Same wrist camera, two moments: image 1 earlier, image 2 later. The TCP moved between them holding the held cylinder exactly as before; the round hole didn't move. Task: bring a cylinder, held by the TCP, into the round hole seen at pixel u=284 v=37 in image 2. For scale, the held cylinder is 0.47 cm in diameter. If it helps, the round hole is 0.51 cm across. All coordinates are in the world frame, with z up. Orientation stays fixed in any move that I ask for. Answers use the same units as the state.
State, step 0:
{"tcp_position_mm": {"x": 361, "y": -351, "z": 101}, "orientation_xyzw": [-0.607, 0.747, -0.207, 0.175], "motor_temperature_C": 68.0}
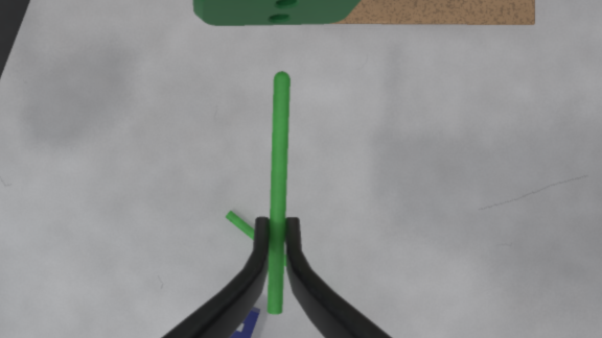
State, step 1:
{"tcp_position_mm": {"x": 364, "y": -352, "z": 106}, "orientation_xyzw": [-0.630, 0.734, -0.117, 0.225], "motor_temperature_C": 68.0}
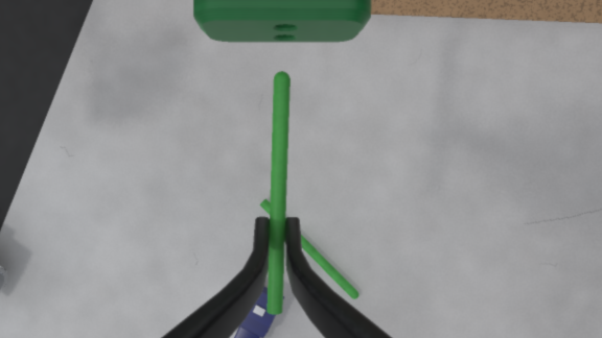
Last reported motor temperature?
68.0 C
